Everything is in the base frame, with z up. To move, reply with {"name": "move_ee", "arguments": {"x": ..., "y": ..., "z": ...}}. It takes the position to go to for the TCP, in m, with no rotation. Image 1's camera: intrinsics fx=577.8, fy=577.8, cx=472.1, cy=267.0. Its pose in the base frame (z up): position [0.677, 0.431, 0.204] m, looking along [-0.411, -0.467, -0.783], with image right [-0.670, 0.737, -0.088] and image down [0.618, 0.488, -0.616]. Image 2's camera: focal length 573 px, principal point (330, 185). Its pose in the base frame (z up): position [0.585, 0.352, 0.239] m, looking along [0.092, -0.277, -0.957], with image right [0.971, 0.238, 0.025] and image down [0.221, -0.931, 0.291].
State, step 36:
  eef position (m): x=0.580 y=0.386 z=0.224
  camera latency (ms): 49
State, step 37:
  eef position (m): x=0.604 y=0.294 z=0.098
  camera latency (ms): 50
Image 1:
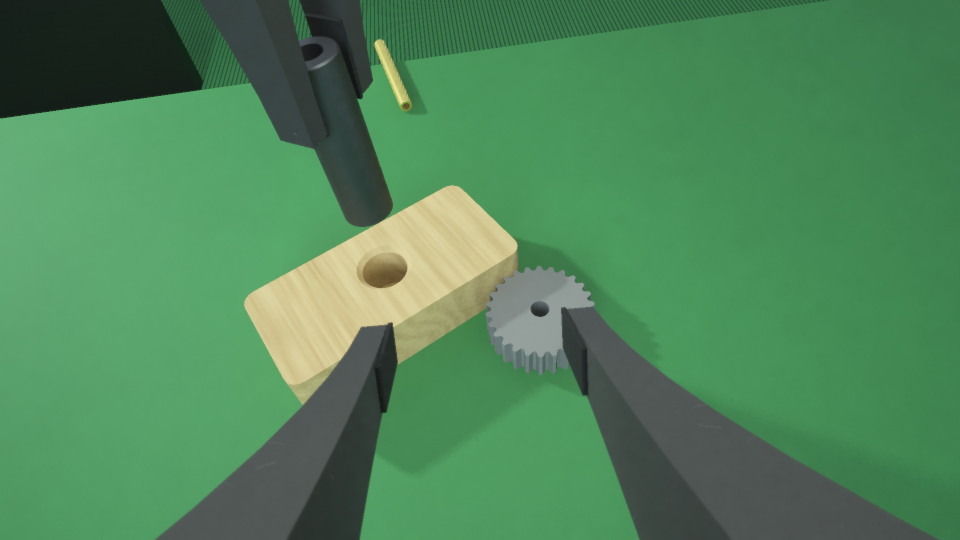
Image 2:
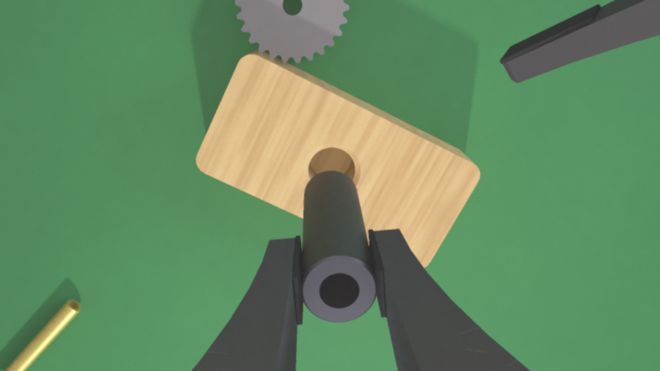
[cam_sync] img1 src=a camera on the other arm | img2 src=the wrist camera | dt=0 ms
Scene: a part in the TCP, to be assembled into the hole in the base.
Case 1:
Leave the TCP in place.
{"name": "move_ee", "arguments": {"x": 0.604, "y": 0.294, "z": 0.098}}
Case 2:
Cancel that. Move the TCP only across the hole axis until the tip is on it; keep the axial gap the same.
{"name": "move_ee", "arguments": {"x": 0.605, "y": 0.294, "z": 0.098}}
